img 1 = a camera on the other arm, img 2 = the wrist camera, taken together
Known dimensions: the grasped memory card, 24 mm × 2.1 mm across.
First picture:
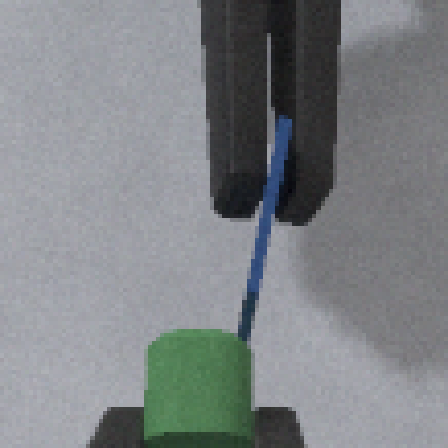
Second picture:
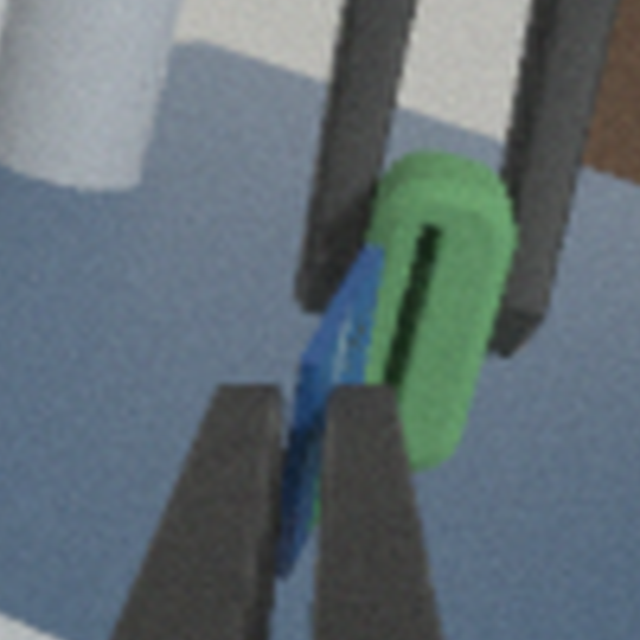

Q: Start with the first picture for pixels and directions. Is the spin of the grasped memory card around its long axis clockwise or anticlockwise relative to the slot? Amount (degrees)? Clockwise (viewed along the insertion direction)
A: anticlockwise, 4°
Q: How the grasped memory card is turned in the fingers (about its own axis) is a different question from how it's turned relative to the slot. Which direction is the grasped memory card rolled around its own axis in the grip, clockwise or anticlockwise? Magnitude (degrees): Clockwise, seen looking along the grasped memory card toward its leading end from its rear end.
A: clockwise, 8°
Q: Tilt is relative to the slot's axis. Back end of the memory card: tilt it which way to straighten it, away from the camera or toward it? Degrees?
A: Toward the camera, 7°
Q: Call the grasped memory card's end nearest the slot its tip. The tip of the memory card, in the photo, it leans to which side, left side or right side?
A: left
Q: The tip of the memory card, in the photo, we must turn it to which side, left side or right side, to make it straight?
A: right
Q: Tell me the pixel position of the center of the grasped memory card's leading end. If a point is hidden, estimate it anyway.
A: [244, 328]
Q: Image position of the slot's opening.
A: [213, 364]
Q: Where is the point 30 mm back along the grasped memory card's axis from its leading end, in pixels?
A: [275, 170]
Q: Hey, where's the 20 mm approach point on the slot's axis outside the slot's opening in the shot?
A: [213, 245]
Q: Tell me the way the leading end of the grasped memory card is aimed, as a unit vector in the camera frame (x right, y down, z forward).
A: [-0.17, 0.91, -0.37]
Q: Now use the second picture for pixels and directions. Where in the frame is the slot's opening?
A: [404, 330]
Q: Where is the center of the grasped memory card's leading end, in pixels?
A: [359, 346]
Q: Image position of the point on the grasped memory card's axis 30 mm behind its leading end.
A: [297, 464]
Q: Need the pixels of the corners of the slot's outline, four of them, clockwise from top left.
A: [420, 226], [442, 231], [389, 430], [369, 426]
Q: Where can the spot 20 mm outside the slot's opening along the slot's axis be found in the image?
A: [407, 390]
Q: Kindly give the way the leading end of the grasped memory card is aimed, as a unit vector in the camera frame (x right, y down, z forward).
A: [0.22, -0.42, 0.88]
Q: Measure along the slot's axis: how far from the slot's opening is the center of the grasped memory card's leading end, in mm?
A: 6.3 mm
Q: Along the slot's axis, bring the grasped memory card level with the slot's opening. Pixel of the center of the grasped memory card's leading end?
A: [360, 328]
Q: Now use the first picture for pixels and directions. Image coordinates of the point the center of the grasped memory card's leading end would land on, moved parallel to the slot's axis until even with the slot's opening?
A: [245, 366]
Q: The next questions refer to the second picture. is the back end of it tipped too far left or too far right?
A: left
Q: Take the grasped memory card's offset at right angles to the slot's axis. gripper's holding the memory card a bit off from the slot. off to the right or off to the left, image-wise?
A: to the left
